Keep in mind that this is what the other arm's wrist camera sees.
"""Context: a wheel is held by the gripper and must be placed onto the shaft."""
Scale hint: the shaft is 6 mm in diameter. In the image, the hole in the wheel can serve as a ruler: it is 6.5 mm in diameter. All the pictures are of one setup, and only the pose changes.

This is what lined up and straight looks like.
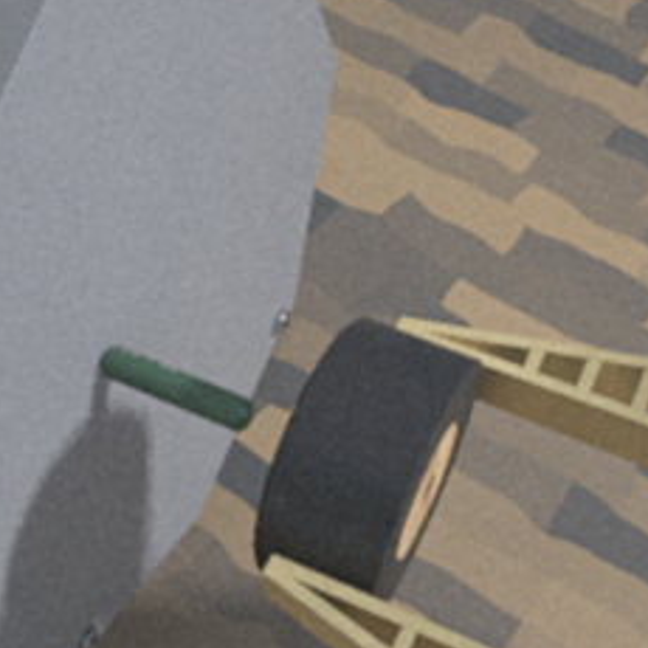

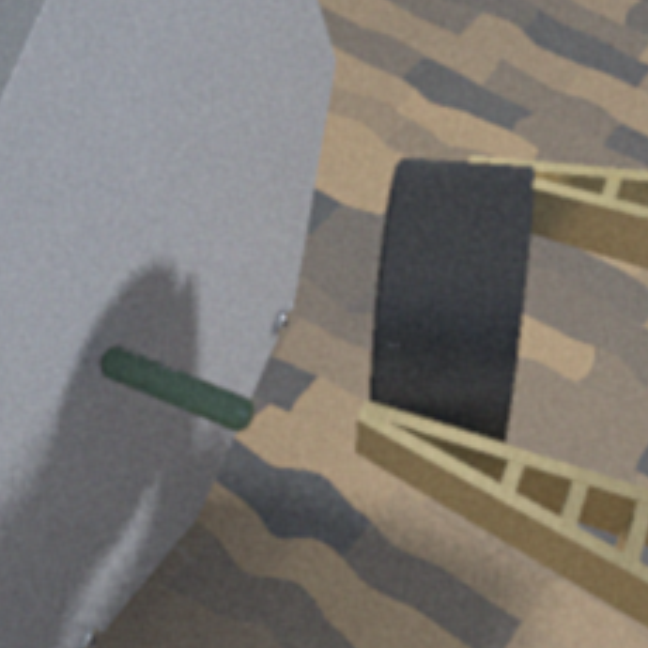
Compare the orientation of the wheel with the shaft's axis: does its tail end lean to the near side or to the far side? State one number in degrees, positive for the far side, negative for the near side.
6
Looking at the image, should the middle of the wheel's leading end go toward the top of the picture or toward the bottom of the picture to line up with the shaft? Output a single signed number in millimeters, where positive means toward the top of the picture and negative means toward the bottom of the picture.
-24.7
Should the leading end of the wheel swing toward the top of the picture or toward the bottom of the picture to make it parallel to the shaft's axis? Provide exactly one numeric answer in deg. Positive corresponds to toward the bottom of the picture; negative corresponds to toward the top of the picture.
-16
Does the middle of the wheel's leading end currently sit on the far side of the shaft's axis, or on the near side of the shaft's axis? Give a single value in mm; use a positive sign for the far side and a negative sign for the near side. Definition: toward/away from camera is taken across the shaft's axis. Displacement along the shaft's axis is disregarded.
-3.8
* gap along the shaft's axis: 15.1 mm

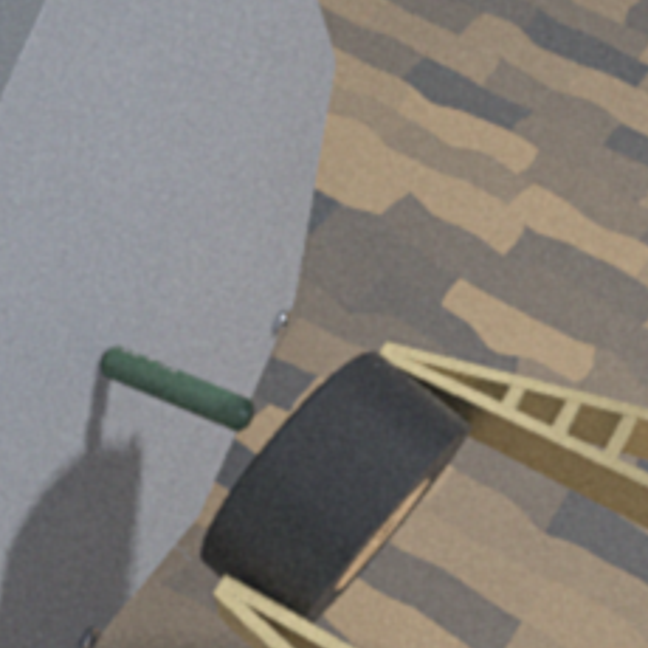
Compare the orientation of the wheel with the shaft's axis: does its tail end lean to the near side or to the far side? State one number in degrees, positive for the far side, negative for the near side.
3
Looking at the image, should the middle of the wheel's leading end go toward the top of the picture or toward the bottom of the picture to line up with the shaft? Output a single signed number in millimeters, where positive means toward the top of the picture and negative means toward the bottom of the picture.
3.3
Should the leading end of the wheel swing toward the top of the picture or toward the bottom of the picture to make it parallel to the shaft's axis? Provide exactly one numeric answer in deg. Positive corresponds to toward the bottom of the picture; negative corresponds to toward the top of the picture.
17
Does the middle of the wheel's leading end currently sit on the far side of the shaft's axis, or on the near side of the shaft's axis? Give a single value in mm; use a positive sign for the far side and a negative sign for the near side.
0.7
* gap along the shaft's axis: 8.4 mm

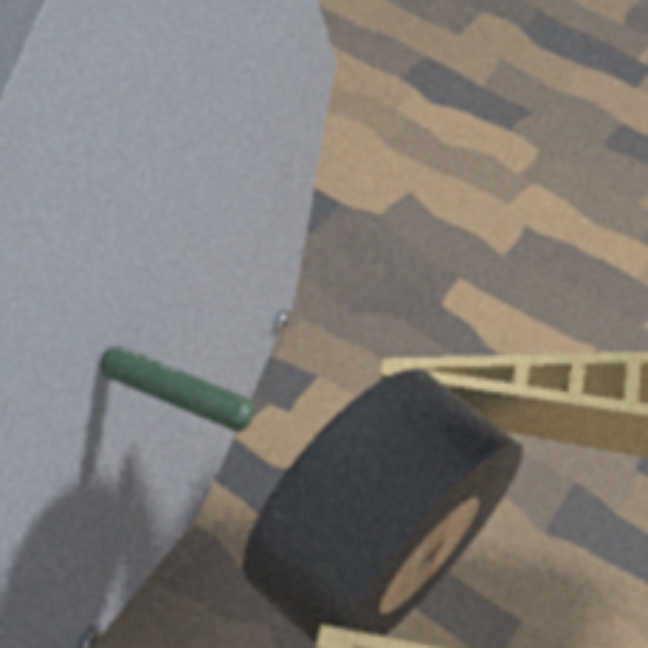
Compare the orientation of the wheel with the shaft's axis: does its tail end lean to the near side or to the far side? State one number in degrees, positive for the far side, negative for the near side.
-7
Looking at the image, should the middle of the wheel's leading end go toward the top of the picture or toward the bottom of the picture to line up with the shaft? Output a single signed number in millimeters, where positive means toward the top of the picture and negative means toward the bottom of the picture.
3.4
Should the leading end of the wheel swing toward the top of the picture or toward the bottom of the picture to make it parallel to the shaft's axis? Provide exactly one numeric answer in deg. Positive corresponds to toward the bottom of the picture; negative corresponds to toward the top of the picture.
17
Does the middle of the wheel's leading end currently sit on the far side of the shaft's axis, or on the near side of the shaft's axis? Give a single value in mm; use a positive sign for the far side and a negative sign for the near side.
1.1
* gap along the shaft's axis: 17.1 mm

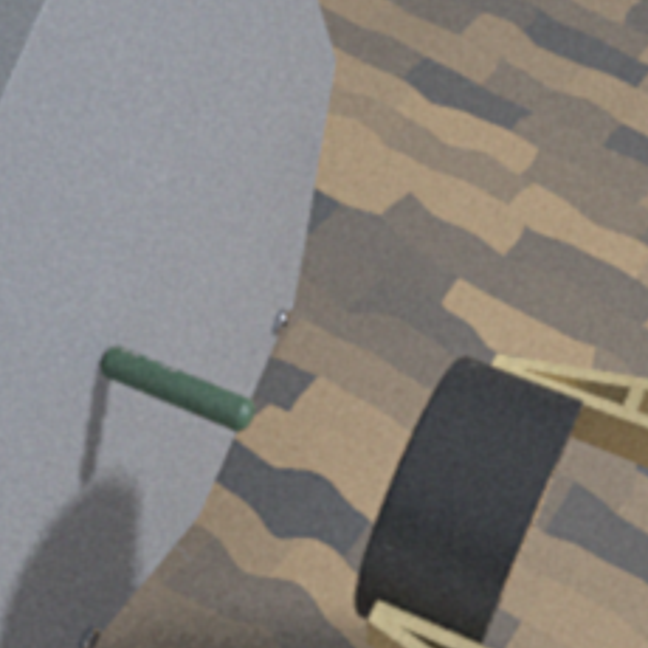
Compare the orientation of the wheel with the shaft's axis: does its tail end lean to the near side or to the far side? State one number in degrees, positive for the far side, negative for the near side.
0
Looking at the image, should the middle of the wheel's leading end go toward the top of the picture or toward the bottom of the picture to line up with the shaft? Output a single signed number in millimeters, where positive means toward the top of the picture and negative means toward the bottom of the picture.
0.1
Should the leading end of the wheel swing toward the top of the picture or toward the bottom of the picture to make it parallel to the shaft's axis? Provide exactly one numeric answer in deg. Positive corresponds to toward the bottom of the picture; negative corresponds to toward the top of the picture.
0
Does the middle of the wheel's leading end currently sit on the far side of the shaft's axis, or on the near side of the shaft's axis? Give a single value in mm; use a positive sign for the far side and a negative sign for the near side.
0.2
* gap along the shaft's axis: 28.5 mm

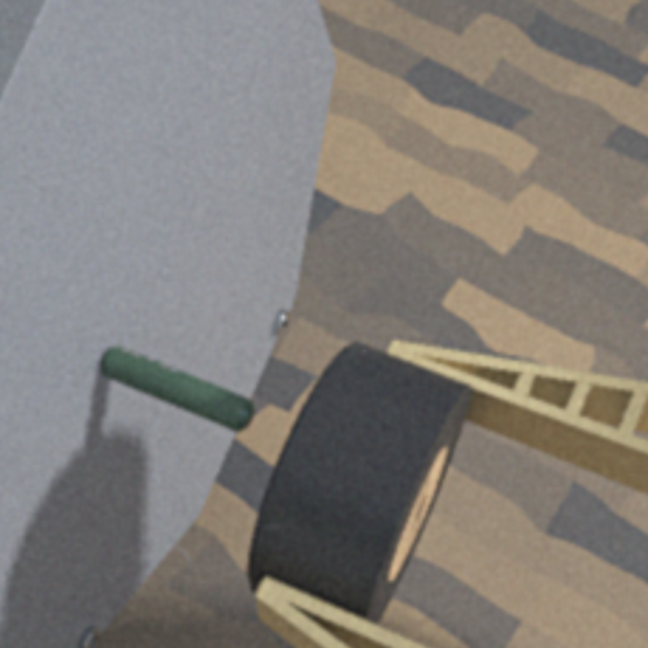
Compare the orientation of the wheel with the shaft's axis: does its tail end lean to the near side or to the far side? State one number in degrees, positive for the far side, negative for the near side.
1
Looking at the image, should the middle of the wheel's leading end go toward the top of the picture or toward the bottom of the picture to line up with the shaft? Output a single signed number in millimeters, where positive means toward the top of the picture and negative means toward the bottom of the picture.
3.9
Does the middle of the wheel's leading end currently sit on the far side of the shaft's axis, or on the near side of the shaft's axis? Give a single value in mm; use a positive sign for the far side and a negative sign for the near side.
2.3
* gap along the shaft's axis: 11.4 mm

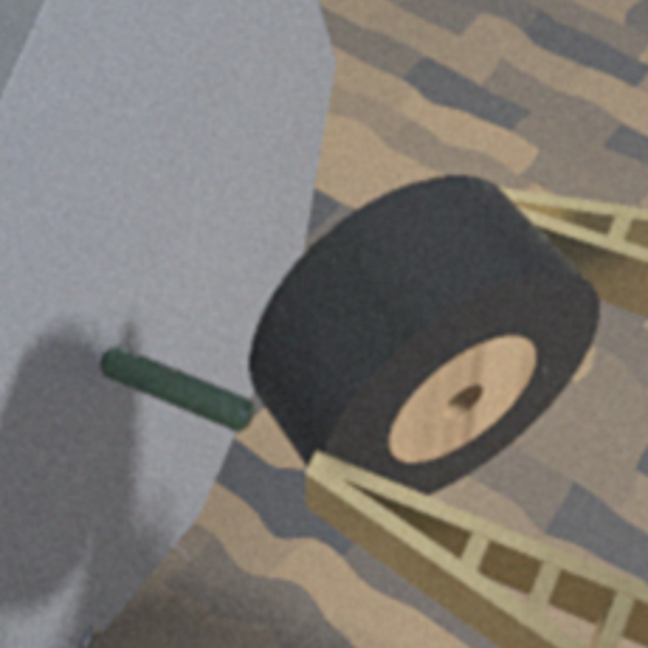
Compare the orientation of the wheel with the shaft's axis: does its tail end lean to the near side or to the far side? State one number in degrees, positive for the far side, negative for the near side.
-22
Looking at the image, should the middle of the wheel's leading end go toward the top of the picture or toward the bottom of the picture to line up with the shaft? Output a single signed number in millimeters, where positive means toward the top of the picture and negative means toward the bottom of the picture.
-23.6
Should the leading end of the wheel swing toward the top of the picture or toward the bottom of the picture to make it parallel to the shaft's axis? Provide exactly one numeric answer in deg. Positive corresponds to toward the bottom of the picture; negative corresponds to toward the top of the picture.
27
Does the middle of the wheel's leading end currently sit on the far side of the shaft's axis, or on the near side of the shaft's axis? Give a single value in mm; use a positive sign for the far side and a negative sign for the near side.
-18.8
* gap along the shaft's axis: 17.7 mm

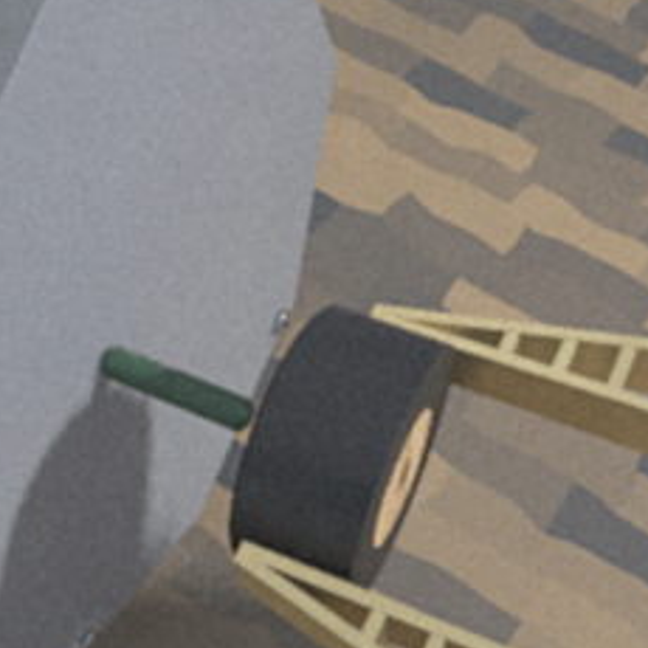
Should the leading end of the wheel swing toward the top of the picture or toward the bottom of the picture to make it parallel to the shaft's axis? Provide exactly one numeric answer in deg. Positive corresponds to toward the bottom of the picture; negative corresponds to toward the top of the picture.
-2
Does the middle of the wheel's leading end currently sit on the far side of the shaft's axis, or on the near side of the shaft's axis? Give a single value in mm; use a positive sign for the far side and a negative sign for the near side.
-1.2
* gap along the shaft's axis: 7.4 mm
